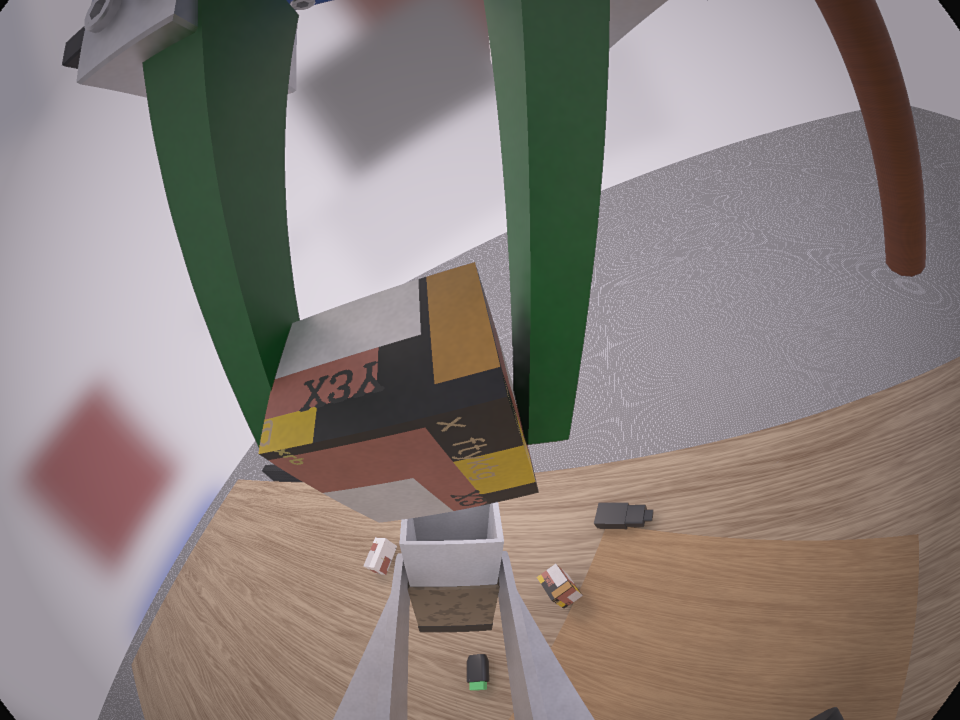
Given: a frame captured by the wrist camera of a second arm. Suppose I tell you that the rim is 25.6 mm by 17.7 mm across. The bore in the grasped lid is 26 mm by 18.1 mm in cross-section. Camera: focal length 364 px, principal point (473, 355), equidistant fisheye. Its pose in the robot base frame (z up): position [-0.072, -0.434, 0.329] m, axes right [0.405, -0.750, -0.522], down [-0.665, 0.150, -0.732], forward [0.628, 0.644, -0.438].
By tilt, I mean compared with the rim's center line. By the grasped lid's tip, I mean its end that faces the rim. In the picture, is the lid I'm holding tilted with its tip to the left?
No

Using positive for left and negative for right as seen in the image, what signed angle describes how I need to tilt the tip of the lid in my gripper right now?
17°

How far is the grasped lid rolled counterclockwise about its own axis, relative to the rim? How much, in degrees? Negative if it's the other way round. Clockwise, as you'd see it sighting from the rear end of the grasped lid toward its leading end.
1

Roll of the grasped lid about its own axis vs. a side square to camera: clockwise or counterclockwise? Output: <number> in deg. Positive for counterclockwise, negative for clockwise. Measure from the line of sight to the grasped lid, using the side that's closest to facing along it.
-29

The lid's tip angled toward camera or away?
away

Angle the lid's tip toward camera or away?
toward

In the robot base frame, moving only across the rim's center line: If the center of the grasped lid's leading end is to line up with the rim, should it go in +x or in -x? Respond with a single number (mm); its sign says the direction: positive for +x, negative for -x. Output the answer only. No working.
7.5

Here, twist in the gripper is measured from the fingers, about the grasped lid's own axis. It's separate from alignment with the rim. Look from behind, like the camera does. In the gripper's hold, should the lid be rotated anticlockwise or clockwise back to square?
It should be rotated clockwise by 3 degrees.

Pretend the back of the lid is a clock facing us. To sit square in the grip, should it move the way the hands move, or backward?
It should move the way the hands move, 3°.

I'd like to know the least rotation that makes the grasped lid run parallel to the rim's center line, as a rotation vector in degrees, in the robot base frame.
[5, 25, 12]

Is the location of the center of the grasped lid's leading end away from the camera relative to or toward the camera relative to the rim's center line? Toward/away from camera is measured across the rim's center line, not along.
Toward

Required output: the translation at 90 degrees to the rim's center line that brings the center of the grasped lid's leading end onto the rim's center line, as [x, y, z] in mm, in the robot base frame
[7.5, 4.9, 0.0]

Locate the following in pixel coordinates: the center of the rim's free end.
(450, 516)

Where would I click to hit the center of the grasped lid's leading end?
(449, 456)

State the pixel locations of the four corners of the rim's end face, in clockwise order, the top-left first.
(403, 491), (496, 489), (504, 541), (399, 544)

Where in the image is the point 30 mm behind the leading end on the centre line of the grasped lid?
(374, 360)

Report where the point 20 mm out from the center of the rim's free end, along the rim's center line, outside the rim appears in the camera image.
(449, 463)

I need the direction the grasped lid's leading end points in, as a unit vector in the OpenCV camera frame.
[0.25, 0.60, 0.76]

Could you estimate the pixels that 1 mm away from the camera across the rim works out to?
3.0

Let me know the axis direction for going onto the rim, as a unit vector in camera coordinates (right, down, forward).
[-0.02, 0.88, 0.47]

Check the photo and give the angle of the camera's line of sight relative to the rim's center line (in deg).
37 deg

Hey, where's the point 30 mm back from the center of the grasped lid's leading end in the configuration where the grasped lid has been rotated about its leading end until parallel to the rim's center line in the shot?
(446, 301)

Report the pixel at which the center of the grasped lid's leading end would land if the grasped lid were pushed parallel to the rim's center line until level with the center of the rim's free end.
(451, 544)
